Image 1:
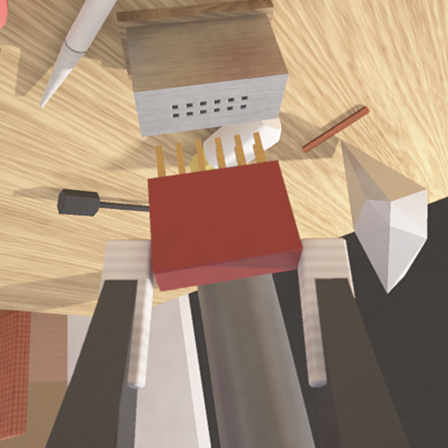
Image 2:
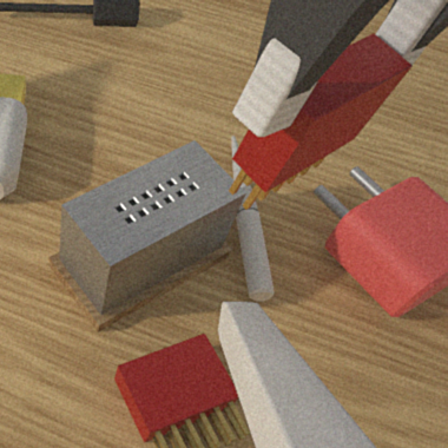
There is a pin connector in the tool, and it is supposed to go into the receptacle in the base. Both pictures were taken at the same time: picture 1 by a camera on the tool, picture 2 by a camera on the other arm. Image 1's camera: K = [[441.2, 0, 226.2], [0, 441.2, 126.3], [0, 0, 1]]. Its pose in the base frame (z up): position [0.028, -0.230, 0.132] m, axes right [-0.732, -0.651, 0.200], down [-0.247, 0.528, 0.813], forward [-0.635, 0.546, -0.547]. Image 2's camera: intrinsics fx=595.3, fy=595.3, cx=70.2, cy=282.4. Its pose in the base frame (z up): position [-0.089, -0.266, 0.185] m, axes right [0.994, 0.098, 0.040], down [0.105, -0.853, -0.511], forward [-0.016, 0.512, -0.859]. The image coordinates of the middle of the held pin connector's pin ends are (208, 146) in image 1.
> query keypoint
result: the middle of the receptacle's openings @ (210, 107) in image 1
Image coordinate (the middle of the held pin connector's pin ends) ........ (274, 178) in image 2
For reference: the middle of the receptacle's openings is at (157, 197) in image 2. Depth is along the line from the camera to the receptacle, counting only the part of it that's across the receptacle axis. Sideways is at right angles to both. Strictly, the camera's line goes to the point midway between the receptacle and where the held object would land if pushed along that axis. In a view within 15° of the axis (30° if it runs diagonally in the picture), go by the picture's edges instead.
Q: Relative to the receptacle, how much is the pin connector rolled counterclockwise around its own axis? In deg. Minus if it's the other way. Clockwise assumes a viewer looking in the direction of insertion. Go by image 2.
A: 3
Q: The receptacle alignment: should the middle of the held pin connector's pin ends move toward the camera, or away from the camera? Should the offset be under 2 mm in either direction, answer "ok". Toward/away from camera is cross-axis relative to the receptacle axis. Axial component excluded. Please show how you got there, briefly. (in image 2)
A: Image 2: leading end at (274, 178), receptacle at (157, 197)
Image 1: leading end at (208, 146), receptacle at (210, 107)
Let g be the gap along the axis, d the offset away from image 2's camera, and s the offset to the right in image 2
s ≈ 28.8 mm
In image 2 it looks 11.5 mm out along the axis: 0.65 g + 0.76 d - 0.09 s = 11.5
In image 1 it looks -2.7 mm across the axis (right is positive): -0.9 d - 0.44 s = -2.7
Solving: g = 34.6 mm, d = -11.1 mm
Answer: Away
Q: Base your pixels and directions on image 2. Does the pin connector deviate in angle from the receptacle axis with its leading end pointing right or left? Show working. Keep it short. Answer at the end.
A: Leading end at (274, 178)
30 mm back along its center line: (336, 88)
If it were straight, that would be at (322, 82)
The difference has a component of 14.2 px right
At about 4.98 px/mm, that's 14.2 / 4.98 = 2.9 mm
Its tail end leans asin(2.9 / 30) = 6° that way, so its leading end points left
Answer: Left
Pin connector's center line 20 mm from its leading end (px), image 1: (219, 213)
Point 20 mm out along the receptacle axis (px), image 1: (220, 153)
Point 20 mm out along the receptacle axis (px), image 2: (168, 153)
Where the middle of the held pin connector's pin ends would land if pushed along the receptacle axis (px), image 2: (236, 254)
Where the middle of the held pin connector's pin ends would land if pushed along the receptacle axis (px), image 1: (188, 51)
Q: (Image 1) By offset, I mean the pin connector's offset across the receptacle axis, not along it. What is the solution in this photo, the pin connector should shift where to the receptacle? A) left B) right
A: B
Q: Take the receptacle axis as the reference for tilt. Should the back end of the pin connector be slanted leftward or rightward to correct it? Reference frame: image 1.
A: It should be slanted rightward.
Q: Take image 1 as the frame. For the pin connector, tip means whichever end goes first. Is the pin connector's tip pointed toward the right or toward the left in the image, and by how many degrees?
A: Toward the right, 2°
